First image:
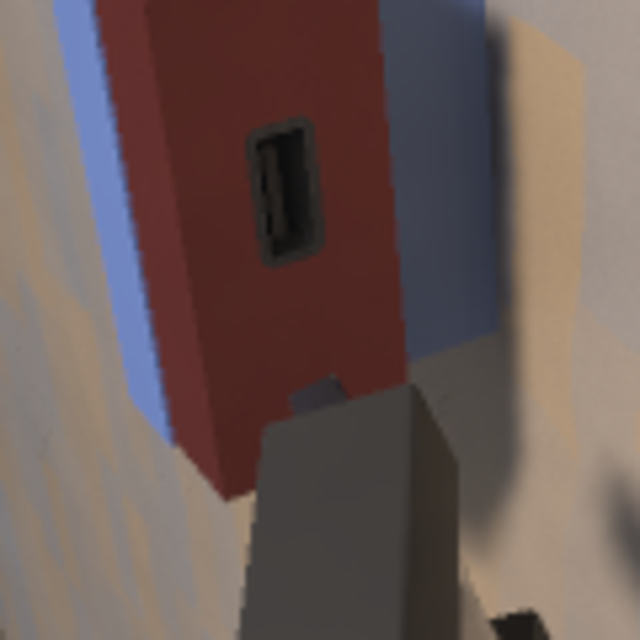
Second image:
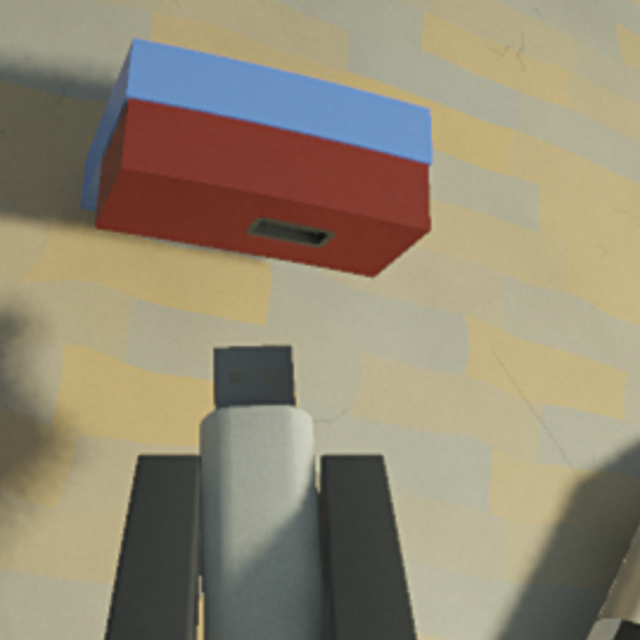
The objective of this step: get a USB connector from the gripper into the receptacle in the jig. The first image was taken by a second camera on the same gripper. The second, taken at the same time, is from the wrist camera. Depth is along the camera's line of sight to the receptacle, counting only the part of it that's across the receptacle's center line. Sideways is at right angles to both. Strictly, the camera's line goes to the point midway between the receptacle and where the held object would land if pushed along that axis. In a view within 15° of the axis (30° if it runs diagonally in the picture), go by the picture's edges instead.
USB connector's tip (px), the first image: (339, 433)
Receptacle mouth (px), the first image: (286, 193)
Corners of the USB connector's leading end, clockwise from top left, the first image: (286, 395), (333, 370), (389, 468), (344, 492)
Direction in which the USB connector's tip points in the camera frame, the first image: [-0.26, -0.61, 0.75]
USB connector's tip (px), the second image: (252, 353)
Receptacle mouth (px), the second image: (290, 232)
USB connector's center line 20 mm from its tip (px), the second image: (257, 470)
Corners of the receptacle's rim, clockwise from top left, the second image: (261, 220), (329, 233), (318, 244), (251, 231)
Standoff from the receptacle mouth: 26.6 mm
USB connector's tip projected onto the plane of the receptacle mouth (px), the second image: (258, 200)
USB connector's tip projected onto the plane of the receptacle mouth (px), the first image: (213, 303)
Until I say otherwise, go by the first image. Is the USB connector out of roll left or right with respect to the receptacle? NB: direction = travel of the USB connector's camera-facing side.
Left
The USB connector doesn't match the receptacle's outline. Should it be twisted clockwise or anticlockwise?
clockwise
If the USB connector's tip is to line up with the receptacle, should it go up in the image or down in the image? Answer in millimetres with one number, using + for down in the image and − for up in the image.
-12.5
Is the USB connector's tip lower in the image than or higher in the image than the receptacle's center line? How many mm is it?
12.5 mm lower
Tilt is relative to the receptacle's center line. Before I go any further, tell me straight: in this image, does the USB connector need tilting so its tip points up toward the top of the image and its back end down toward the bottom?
No
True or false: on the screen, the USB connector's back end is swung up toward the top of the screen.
False
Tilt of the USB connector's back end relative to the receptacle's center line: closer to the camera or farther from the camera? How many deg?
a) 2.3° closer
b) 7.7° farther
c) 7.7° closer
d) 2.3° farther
c
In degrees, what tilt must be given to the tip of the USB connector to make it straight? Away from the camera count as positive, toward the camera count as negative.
-7.7°
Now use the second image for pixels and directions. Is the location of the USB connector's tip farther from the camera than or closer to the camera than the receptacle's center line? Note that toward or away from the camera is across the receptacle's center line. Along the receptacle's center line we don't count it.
Closer
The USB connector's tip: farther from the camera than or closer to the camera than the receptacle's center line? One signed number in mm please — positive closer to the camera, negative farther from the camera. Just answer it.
11.5
